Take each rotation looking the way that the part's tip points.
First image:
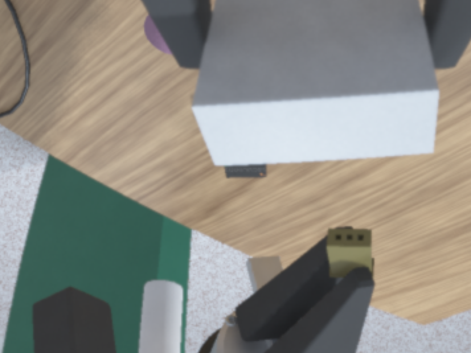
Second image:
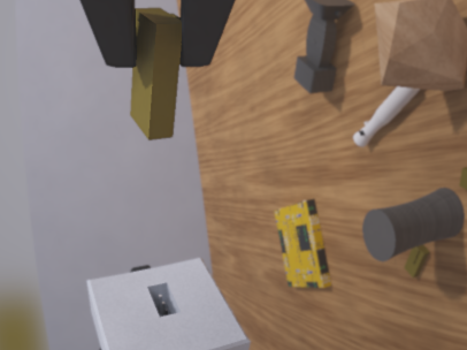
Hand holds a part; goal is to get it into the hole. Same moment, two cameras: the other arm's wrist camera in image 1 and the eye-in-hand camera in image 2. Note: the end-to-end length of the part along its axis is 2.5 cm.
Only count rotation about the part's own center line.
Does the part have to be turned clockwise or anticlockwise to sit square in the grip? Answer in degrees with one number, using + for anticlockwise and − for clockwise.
-21
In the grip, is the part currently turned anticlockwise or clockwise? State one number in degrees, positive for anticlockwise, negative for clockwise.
21
